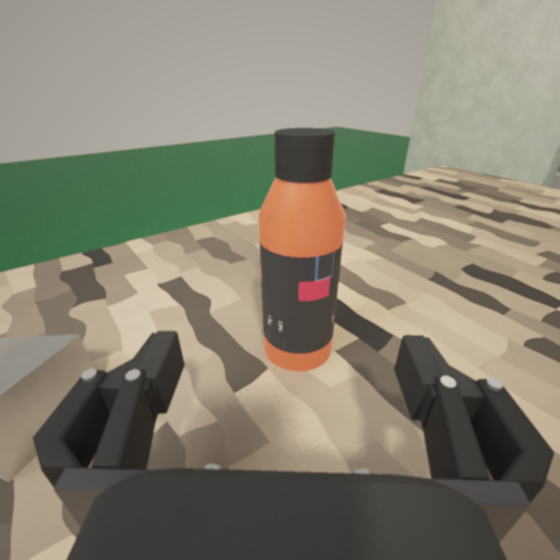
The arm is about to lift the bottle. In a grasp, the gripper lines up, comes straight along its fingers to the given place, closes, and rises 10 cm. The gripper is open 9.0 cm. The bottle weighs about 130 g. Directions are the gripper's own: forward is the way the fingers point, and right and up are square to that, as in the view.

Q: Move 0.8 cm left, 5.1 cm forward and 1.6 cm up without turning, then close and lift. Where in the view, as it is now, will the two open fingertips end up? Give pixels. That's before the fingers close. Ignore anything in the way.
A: (189, 258) and (360, 260)

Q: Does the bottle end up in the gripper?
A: No.

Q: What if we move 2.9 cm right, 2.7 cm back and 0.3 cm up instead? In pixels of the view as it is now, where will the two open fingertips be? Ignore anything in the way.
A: (241, 400) and (508, 406)

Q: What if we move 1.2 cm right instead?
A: (209, 349) and (426, 353)

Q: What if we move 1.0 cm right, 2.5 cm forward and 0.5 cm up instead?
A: (215, 304) and (406, 306)
